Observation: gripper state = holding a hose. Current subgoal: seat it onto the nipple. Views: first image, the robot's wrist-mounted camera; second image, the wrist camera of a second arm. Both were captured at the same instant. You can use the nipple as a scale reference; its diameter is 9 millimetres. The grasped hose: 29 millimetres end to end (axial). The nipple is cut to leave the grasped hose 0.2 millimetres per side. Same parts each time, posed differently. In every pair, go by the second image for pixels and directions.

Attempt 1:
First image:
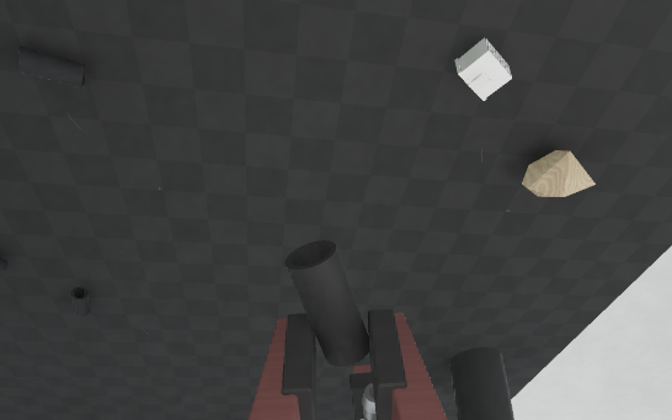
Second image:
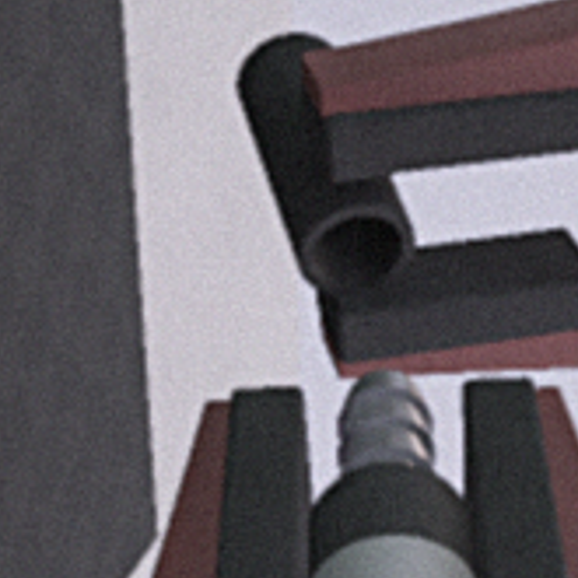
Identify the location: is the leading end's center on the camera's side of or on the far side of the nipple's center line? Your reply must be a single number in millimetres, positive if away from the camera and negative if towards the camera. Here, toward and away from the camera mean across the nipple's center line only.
-6.4
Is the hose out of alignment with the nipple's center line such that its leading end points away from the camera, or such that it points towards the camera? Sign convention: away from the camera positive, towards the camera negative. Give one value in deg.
12

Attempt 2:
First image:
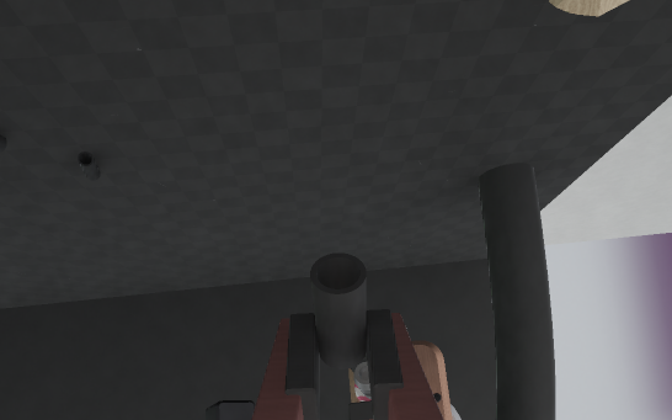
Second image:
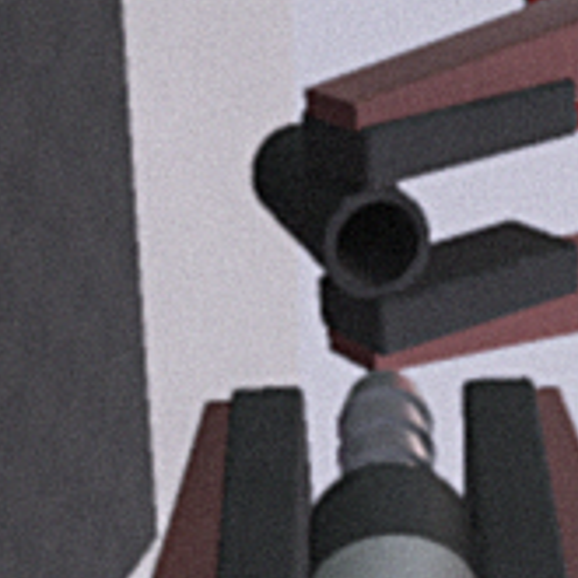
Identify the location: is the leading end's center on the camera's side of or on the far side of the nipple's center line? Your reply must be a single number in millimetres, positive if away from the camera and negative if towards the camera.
-2.1
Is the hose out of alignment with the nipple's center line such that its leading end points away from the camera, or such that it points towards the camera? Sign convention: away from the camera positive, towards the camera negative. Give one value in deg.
-11

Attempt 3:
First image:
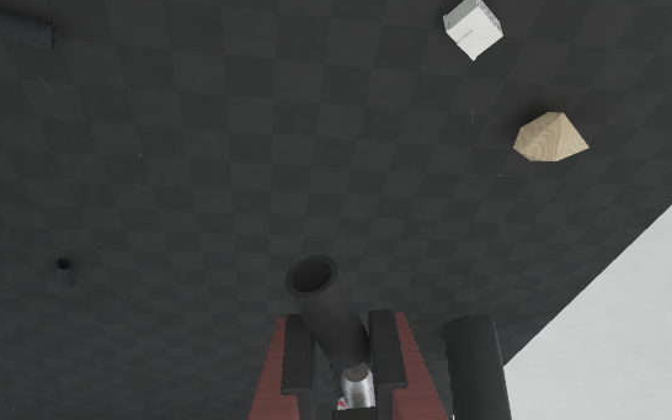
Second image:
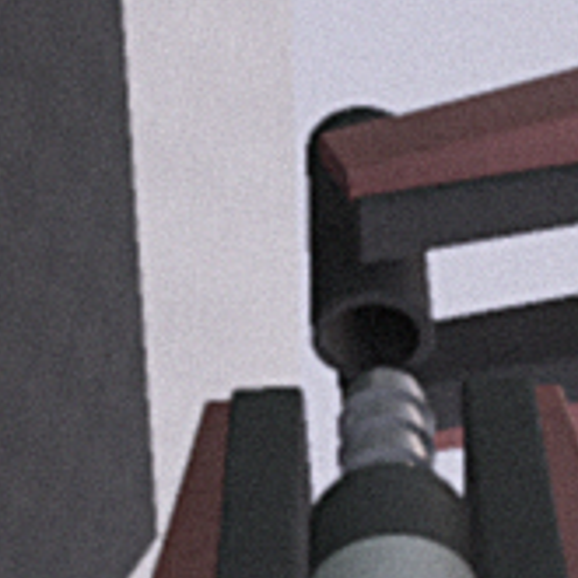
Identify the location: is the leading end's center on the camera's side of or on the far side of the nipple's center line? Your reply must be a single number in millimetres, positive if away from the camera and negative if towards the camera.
-1.1
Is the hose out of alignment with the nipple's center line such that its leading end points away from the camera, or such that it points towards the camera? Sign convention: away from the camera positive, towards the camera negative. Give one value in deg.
12

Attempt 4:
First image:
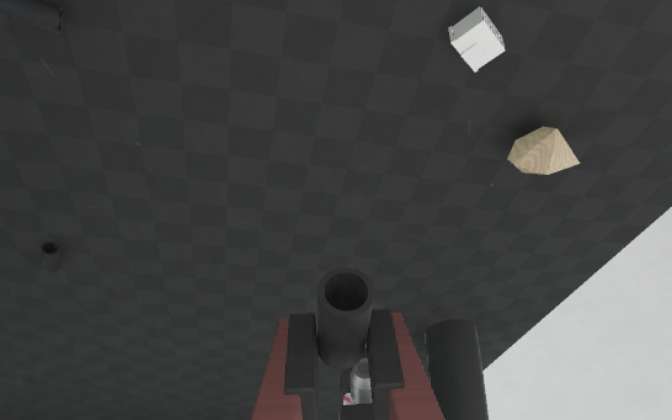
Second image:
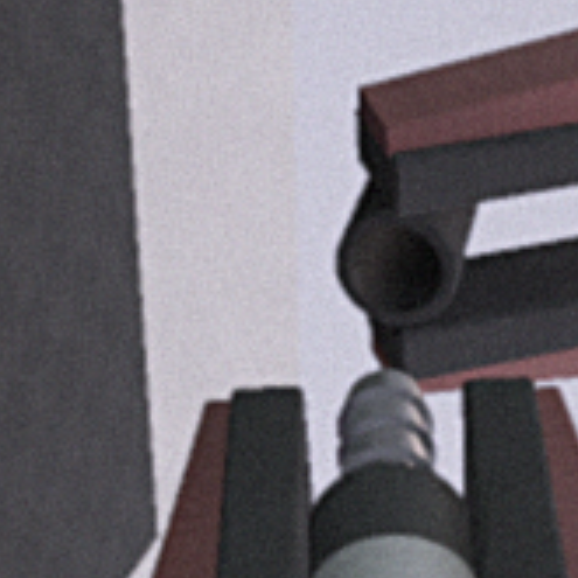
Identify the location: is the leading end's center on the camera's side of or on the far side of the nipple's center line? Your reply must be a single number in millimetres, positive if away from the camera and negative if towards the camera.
-6.6
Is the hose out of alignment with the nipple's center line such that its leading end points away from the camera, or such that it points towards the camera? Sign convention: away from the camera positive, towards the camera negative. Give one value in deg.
-4

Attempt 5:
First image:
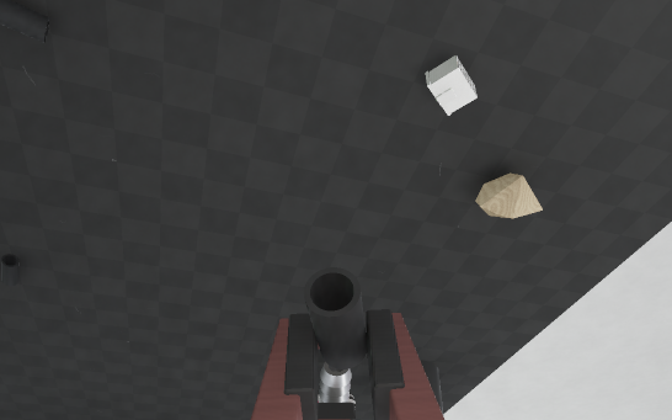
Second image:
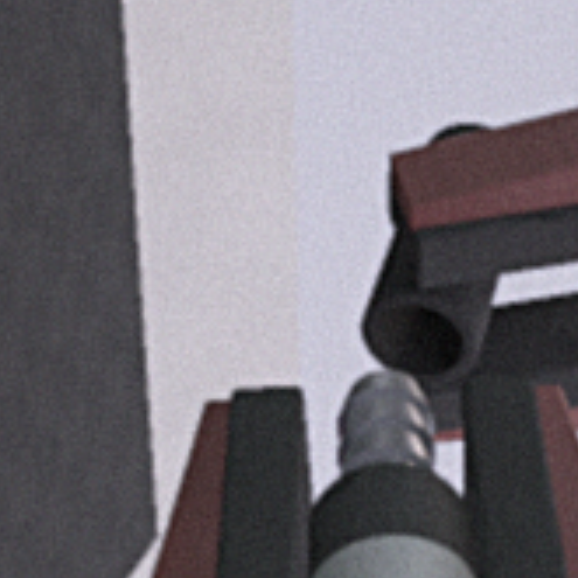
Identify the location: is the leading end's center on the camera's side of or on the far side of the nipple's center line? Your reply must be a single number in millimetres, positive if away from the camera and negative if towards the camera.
1.3
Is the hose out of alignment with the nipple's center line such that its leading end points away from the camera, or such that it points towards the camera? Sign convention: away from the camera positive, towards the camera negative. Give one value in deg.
9

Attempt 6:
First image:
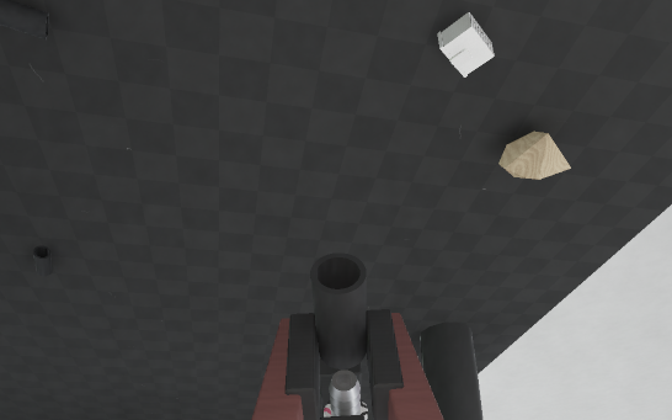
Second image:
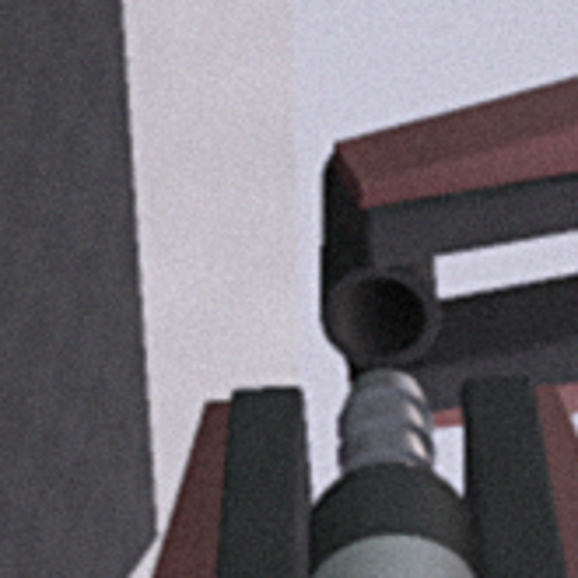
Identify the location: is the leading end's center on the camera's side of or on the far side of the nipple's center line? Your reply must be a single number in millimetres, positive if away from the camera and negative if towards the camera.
0.0
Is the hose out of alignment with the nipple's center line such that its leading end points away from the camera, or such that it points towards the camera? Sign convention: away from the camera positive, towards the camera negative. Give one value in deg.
0
